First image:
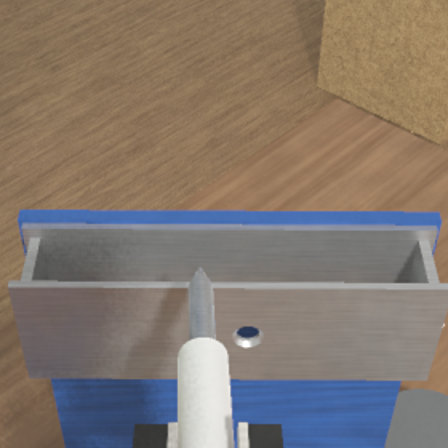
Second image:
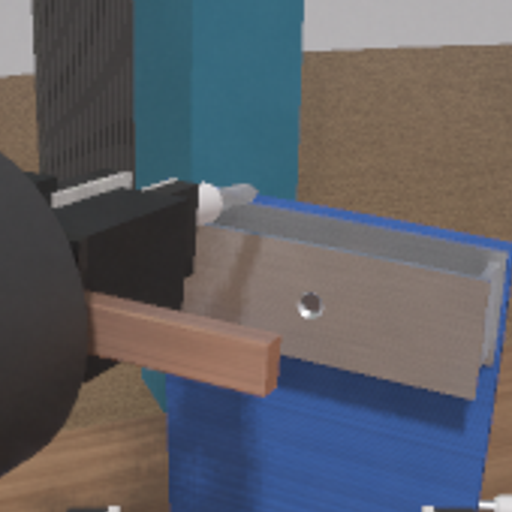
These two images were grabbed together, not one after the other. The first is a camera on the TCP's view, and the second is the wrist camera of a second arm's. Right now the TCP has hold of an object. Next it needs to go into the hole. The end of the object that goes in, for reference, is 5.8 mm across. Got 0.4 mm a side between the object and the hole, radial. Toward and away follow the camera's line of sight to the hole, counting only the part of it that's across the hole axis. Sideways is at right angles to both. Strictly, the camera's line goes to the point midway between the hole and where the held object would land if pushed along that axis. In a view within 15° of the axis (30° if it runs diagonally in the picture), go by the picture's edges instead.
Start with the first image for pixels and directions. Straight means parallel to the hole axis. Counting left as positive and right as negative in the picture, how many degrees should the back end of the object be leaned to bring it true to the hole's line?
2.2°
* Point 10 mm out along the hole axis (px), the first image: (248, 363)
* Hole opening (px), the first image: (248, 336)
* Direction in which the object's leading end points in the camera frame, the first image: [-0.02, -0.55, 0.83]
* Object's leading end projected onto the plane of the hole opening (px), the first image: (200, 235)
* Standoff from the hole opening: 12.0 mm
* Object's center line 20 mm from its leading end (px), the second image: (228, 197)
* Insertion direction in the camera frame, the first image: [0.01, -0.72, 0.69]
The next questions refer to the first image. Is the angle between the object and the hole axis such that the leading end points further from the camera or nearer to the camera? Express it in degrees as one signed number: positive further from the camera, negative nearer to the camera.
12.7
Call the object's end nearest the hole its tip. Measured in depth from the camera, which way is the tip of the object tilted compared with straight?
Away from the camera
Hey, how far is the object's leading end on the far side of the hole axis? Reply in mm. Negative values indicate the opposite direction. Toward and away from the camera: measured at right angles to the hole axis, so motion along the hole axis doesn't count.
-38.7
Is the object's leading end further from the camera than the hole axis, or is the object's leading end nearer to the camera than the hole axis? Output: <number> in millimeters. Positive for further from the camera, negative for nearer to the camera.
-38.7
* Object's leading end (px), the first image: (200, 268)
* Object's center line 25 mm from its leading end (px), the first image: (201, 327)
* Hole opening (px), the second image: (309, 305)
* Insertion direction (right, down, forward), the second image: [0.42, -0.42, 0.81]
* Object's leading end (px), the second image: (256, 191)
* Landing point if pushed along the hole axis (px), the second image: (274, 179)
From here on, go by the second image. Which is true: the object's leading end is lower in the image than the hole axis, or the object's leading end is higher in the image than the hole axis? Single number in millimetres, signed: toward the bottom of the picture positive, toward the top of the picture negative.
-36.1
